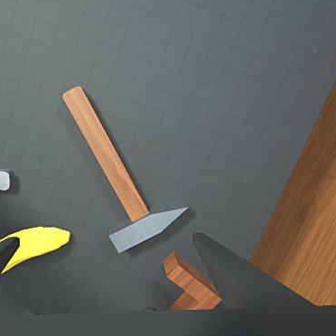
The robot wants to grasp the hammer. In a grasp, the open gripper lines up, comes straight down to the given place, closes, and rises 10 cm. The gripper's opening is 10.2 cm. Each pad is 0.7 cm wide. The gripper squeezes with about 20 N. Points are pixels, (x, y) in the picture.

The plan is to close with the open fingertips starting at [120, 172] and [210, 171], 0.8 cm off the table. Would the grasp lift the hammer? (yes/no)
no
